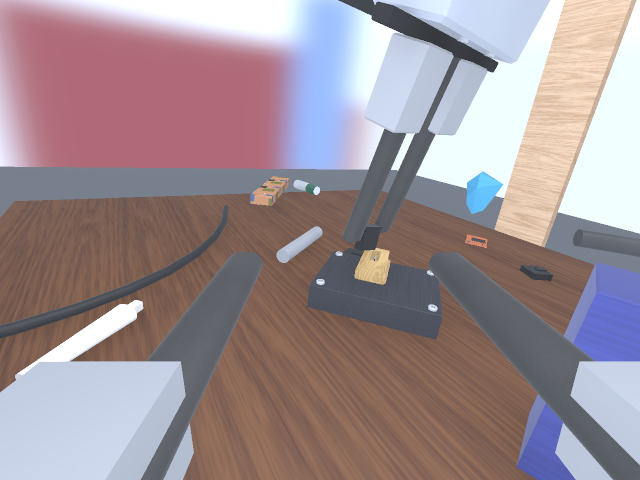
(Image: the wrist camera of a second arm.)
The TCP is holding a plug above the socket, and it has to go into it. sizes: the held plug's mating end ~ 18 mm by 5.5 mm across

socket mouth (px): [375, 255]
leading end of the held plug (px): [364, 249]
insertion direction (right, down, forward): [-0.10, 0.93, 0.35]
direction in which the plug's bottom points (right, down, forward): [-0.21, 0.95, 0.21]
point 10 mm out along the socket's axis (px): [377, 242]
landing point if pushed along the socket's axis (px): [363, 254]

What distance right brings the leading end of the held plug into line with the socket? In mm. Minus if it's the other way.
7.7

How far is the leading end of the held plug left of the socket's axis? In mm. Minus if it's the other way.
7.7

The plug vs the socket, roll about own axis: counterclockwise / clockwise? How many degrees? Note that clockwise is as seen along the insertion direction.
27.7° clockwise

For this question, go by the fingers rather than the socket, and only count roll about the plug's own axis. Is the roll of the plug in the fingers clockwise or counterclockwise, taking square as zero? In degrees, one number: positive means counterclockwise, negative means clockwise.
0.1

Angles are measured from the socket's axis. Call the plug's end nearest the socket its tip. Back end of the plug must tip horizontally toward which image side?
Left

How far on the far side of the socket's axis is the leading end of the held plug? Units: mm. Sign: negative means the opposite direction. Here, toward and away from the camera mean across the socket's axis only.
-2.1

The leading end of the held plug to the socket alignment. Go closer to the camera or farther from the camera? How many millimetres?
2.1 mm farther

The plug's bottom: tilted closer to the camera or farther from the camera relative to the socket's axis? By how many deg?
9.2° closer

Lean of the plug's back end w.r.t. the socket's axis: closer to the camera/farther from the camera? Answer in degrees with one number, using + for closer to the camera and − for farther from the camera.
-9.2

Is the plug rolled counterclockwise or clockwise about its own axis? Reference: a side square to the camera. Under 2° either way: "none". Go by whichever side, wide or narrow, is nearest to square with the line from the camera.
clockwise
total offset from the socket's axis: 8.0 mm
